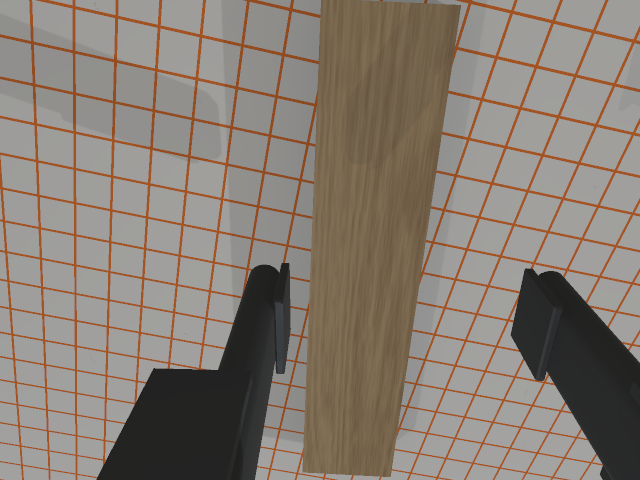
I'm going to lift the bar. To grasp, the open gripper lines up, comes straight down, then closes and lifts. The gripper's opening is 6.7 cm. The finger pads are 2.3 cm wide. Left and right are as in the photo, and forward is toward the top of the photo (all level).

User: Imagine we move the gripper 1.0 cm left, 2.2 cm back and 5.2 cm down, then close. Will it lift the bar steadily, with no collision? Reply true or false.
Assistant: true

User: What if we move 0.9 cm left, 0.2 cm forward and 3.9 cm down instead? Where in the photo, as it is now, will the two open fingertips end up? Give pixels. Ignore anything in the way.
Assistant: (275, 236) and (457, 240)

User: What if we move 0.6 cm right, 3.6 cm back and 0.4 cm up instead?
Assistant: (310, 401) and (520, 407)
